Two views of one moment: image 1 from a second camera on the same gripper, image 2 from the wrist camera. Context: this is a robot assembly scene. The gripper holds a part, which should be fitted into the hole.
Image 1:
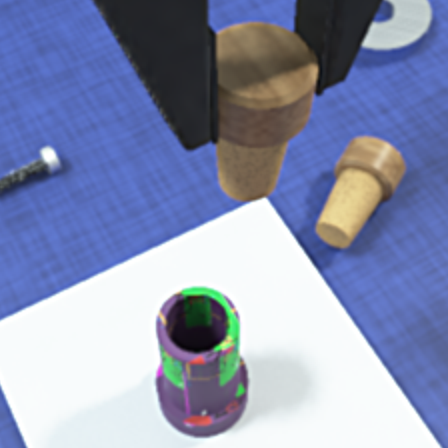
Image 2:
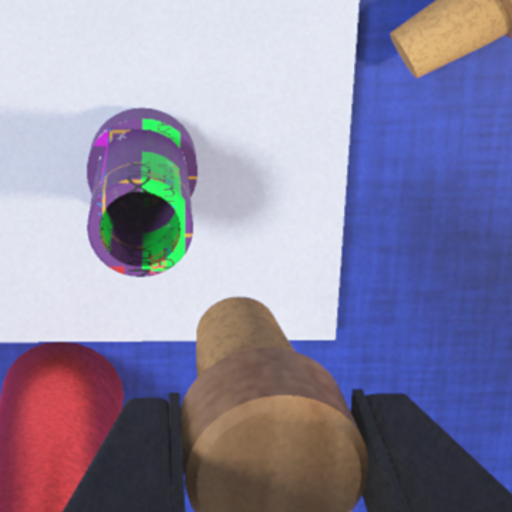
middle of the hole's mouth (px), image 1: [197, 323]
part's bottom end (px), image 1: [247, 178]
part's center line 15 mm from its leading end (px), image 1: [252, 122]
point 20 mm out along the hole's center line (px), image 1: [194, 275]
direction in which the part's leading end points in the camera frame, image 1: [-0.03, 0.60, 0.80]
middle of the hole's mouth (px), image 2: [140, 229]
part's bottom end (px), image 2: [236, 333]
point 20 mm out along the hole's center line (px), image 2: [138, 281]
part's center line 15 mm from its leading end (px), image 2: [255, 398]
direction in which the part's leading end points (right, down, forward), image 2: [-0.05, -0.36, 0.93]
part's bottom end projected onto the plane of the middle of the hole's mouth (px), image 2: [216, 216]
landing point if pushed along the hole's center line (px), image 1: [245, 288]
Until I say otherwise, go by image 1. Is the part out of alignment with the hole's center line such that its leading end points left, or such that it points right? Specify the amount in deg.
left, 3°
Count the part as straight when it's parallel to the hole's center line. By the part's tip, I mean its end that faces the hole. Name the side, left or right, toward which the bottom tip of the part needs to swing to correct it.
right
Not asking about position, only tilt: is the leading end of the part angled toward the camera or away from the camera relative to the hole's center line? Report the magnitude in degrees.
toward, 1°
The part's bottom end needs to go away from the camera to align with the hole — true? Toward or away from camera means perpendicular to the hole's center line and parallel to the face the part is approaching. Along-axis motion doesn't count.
no
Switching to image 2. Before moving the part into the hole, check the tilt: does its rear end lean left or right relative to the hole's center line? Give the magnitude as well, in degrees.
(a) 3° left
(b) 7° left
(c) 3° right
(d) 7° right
c
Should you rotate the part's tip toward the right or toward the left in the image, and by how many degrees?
Toward the right, 3°
